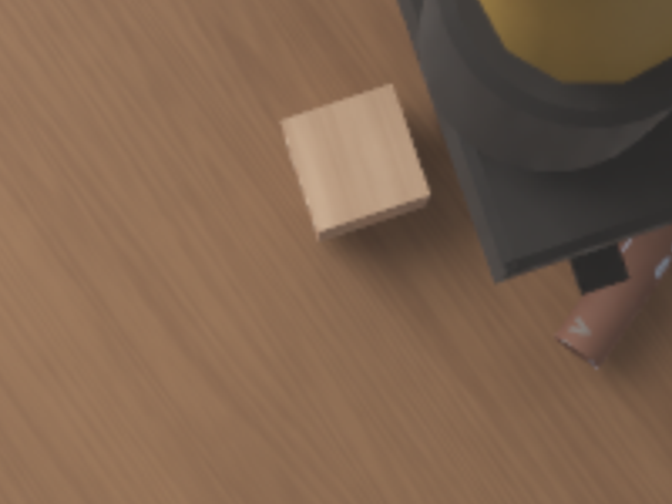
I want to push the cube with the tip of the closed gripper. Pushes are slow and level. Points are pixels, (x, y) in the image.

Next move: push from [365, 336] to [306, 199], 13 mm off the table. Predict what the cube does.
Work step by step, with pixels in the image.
In the image, it goes mostly up.
The center of mass is at [354, 164].
The push's line passes left of the center of mass.
Pushing up, left of the center of mass, turns it clockwise.
Answer: It slides, and turns clockwise by about 35° (seen from above).
